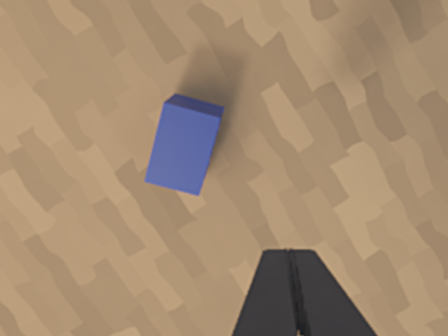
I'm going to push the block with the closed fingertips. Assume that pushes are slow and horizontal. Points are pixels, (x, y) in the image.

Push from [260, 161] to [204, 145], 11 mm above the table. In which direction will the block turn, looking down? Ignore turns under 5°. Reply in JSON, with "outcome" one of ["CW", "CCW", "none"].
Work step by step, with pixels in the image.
In the image, it goes mostly left.
The center of mass is at [186, 142].
The push's line passes through the center of mass.
Pushing left, through the center of mass, slides it with almost no turn.
Answer: {"outcome": "none"}
